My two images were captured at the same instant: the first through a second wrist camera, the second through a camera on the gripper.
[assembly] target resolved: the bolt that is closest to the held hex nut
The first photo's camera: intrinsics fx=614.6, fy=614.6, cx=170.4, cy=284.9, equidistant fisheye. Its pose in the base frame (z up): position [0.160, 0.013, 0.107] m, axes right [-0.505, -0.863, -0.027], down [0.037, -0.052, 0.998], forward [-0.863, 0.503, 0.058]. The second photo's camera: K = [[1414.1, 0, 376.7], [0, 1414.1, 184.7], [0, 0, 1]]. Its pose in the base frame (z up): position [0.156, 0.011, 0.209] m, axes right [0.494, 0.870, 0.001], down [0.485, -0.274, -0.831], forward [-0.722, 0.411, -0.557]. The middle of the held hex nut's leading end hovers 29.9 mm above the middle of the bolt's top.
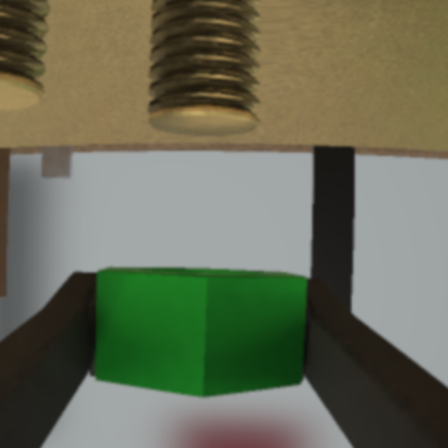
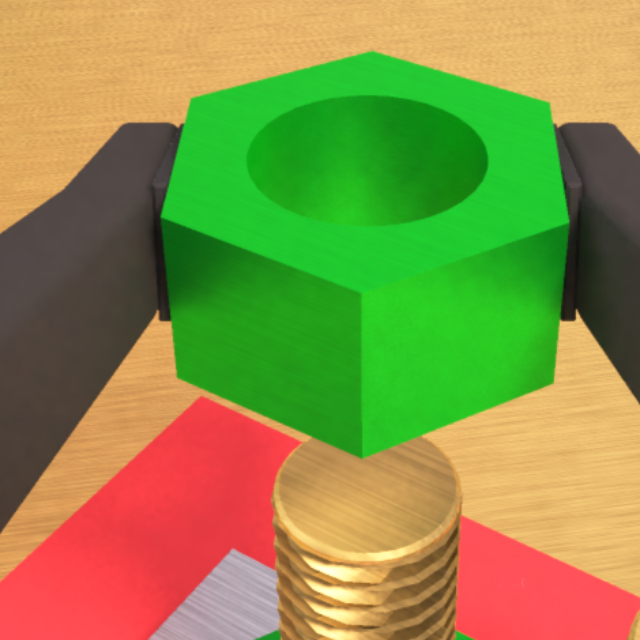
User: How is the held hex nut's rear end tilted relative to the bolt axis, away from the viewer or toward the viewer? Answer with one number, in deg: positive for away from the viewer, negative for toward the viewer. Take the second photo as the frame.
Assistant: 0
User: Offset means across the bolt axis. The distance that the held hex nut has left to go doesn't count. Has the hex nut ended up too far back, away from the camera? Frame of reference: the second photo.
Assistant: No
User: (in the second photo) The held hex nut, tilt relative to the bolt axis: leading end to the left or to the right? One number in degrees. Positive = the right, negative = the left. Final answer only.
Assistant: 0
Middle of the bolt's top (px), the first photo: [203, 126]
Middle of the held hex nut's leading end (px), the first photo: [199, 270]
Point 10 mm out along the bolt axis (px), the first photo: [202, 173]
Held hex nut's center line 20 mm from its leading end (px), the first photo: [196, 369]
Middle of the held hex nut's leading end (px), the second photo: [367, 314]
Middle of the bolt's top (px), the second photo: [367, 484]
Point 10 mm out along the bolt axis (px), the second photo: [367, 424]
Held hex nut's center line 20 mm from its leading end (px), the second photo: [367, 159]
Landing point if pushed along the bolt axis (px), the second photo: [368, 507]
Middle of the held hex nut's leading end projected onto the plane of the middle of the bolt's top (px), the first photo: [203, 122]
